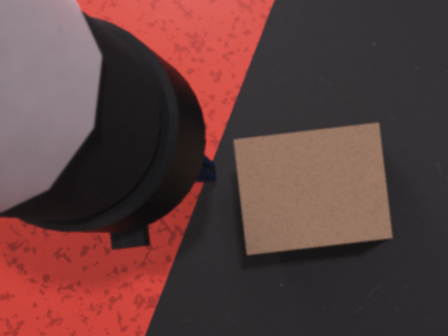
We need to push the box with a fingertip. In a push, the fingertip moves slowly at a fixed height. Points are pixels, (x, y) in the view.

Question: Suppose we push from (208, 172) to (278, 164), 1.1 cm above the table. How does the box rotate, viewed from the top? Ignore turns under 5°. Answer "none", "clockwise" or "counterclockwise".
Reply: clockwise
